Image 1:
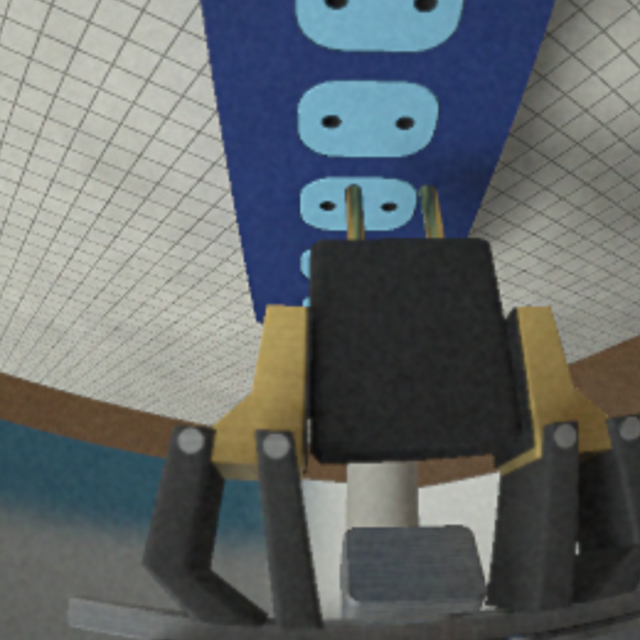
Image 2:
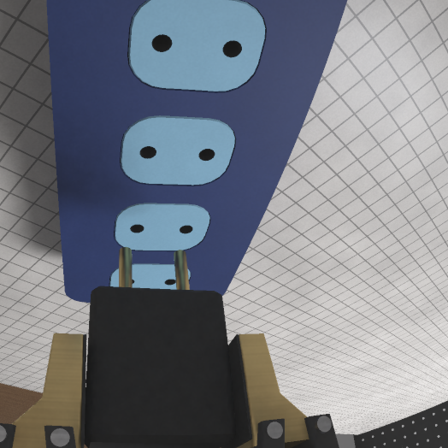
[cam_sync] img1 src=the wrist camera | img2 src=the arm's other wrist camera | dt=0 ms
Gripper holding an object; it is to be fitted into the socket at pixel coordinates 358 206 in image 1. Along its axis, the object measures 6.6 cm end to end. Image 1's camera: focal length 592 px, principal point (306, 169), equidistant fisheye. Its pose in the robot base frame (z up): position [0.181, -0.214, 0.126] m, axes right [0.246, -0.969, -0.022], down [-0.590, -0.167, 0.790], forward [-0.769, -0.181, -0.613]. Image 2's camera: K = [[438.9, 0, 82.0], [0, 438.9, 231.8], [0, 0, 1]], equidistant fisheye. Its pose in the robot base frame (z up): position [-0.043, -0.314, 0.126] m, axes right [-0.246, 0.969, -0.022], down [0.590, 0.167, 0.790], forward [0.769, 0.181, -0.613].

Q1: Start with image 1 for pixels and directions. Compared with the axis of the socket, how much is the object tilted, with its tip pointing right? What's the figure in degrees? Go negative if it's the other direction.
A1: -2
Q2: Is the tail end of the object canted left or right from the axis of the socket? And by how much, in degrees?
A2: Right, 2°
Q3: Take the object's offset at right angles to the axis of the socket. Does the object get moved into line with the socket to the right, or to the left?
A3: left
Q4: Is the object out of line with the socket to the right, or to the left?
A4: right
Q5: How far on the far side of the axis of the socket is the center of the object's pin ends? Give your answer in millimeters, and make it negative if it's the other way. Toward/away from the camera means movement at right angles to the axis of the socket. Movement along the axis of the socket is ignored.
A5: -30
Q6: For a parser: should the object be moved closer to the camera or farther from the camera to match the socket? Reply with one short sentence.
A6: It should be moved farther from the camera.
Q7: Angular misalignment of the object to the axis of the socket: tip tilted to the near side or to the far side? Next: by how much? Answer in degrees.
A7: 0°
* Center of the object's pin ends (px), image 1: (390, 188)
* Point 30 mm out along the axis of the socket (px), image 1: (361, 294)
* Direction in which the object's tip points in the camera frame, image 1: [-0.01, -0.79, 0.62]
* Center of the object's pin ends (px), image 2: (152, 251)
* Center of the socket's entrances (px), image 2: (177, 153)
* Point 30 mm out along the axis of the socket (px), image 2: (191, 228)
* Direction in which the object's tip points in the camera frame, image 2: [0.05, -0.79, 0.61]
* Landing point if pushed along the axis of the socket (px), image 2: (149, 216)
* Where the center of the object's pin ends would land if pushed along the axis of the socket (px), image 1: (387, 141)
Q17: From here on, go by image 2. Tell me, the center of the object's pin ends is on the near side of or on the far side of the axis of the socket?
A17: Far side
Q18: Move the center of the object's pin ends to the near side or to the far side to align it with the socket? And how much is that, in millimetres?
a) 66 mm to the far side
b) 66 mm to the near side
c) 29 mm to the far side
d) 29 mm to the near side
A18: d
